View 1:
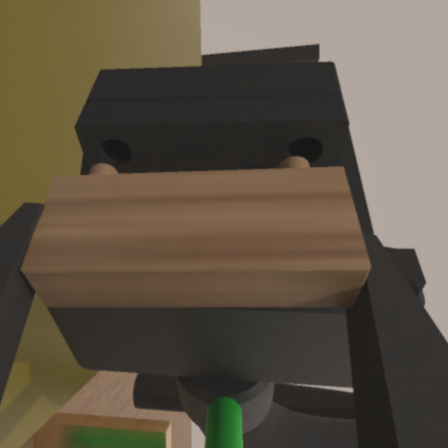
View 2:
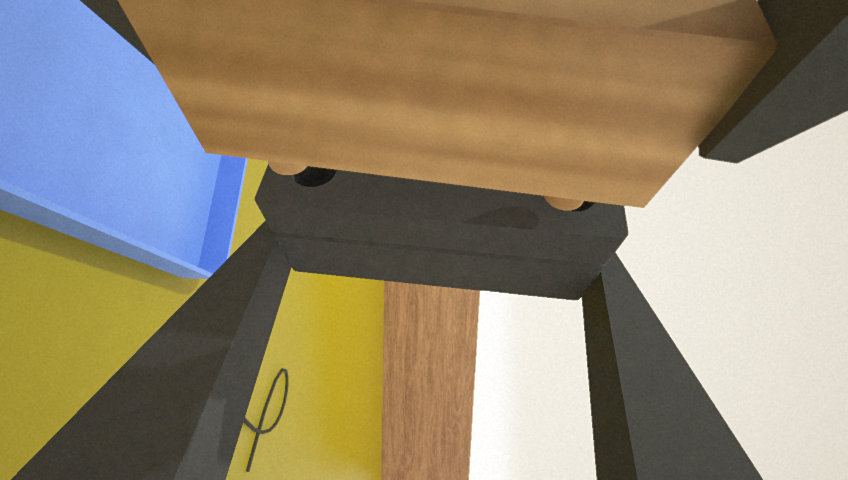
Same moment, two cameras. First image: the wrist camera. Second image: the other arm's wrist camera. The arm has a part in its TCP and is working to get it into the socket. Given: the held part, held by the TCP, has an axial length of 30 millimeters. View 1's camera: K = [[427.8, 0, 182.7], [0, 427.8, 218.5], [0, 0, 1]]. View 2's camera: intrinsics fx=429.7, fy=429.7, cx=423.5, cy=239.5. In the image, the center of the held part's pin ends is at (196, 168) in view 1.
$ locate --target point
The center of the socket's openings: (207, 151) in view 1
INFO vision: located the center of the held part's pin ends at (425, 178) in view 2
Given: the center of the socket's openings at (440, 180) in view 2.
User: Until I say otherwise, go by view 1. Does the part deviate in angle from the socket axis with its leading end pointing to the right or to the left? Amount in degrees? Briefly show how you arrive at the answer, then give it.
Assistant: Leading end at (196, 168)
30 mm back along its center line: (191, 288)
If it were straight, that would be at (181, 285)
The difference has a component of 9.5 px to the right
At about 5.81 px/mm, that's 9.5 / 5.81 = 1.6 mm
Its rear end leans asin(1.6 / 30) = 3° that way, so its leading end points to the left
Final answer: left, 3 deg
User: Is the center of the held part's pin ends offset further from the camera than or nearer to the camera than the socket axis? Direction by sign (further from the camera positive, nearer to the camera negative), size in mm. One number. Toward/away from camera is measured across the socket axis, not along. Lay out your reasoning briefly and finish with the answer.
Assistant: View 1: leading end at (196, 168), socket at (207, 151)
View 2: leading end at (425, 178), socket at (440, 180)
Let g be the gap along the axis, d the offset away from view 1's camera, and s the offset to the right in view 1
s ≈ -1.8 mm
In view 1 it looks 3.9 mm out along the axis: 0.64 g + 0.77 d + 0.01 s = 3.9
In view 2 it looks 0.2 mm out along the axis: 0.64 g - 0.75 d - 0.16 s = 0.2
Solving: g = 3.0 mm, d = 2.6 mm
Final answer: 2.6
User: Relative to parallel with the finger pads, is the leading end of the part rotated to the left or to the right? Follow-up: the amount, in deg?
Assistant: left, 3 deg
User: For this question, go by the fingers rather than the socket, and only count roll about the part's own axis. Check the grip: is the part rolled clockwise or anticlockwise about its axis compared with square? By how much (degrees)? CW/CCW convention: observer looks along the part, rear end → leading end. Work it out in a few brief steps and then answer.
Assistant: Across its leading end, its midline runs from (91, 172) to (307, 165)
Square in the fingers, that would run from (89, 163) to (305, 174)
So it's rolled about 6° anticlockwise
Final answer: anticlockwise, 6 deg
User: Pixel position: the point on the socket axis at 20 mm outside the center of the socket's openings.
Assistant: (200, 220)
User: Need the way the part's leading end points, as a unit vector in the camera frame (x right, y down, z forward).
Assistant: [0.05, -0.76, 0.65]
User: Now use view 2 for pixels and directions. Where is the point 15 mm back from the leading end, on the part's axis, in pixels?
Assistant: (432, 100)
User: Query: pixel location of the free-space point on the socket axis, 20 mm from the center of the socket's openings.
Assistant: (446, 72)
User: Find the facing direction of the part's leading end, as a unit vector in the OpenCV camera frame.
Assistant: [-0.05, 0.50, 0.86]
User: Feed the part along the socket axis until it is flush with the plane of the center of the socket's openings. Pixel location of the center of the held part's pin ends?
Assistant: (425, 190)
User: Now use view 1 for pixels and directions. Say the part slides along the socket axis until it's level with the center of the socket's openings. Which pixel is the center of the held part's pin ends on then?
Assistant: (198, 159)
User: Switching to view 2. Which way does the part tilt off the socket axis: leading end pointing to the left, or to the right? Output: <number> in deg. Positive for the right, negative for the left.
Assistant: -3
